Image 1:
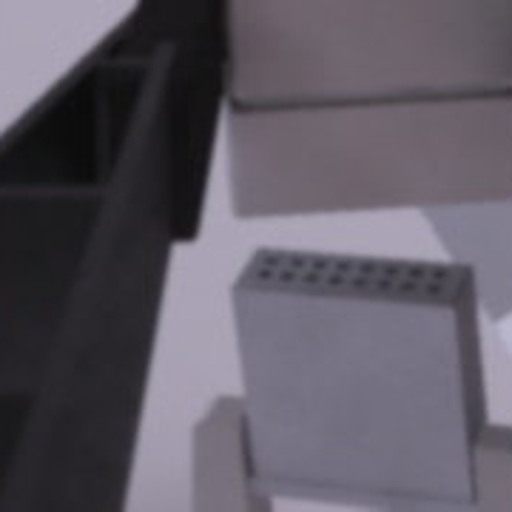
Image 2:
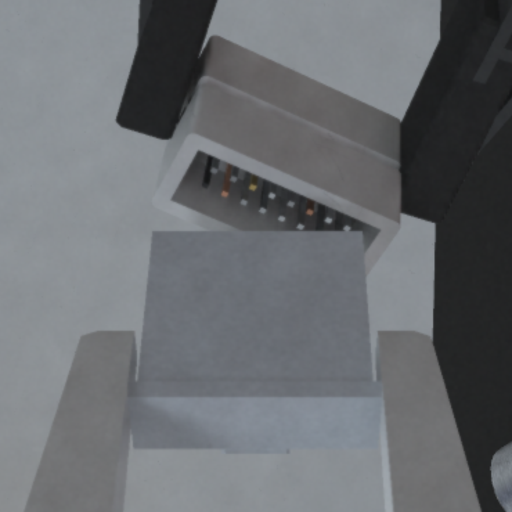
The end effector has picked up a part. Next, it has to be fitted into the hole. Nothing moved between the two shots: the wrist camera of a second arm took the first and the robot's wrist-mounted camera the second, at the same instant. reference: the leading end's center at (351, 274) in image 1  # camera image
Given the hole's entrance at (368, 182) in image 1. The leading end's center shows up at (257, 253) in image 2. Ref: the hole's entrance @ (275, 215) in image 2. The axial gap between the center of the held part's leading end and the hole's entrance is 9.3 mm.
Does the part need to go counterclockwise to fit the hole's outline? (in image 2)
No
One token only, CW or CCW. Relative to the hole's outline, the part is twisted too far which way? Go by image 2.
CCW
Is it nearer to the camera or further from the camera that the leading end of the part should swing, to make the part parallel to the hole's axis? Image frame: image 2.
Further
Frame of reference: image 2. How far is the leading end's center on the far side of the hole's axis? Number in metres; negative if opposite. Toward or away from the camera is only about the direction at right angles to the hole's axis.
-0.0014
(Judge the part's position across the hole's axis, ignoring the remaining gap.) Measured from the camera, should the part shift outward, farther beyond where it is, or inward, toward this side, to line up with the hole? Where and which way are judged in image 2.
Outward
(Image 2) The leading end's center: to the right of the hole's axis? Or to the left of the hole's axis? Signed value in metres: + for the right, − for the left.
-0.0015
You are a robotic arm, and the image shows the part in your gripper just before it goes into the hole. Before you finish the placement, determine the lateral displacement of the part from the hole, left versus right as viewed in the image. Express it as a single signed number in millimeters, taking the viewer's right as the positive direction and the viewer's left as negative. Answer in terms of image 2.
-1.5 mm
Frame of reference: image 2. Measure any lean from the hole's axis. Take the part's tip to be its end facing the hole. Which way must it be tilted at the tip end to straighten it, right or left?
right
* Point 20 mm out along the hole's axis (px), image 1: (369, 366)
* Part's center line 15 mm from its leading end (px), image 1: (366, 405)
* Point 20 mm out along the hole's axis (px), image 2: (261, 329)
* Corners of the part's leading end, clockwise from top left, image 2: (152, 229), (362, 229), (359, 277), (156, 277)
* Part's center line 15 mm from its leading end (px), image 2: (256, 354)
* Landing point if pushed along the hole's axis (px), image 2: (264, 203)
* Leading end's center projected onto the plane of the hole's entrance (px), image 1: (351, 187)
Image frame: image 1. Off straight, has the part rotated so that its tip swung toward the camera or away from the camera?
Toward the camera
